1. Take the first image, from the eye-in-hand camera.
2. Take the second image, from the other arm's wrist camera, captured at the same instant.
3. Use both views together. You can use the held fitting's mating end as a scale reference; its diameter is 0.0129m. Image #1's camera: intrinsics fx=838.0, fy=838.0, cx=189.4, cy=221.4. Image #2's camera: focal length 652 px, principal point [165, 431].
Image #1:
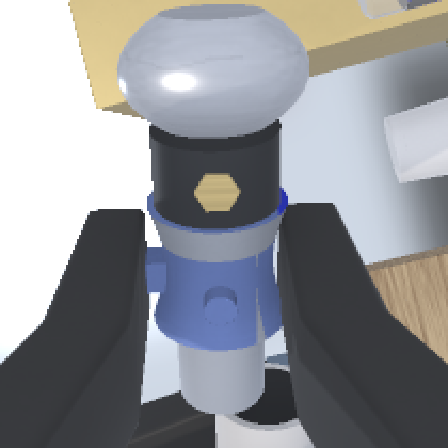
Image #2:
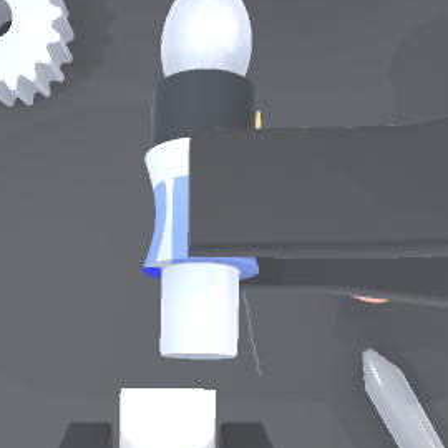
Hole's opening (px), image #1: [267, 394]
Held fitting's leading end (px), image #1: [222, 388]
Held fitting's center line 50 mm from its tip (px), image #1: [213, 72]
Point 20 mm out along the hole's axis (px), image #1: [267, 289]
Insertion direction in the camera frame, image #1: [0.04, 0.89, 0.46]
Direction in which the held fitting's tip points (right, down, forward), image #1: [0.04, 0.89, 0.46]
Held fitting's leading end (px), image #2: [198, 356]
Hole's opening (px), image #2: [168, 389]
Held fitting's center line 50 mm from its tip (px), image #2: [205, 50]
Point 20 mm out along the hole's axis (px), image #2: [170, 276]
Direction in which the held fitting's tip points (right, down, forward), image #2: [-0.02, 1.00, 0.03]
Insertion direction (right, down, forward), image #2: [-0.02, 1.00, 0.03]
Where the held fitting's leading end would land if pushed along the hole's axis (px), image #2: [197, 389]
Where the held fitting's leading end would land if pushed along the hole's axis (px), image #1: [223, 416]
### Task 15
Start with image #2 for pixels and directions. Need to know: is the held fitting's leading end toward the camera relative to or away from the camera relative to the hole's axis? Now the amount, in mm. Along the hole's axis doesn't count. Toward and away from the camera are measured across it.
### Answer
Toward, 7.1 mm
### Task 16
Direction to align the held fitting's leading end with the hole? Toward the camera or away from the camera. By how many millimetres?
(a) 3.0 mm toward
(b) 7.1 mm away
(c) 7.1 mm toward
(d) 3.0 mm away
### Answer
b
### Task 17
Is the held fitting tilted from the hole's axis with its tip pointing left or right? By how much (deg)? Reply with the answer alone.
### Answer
0°
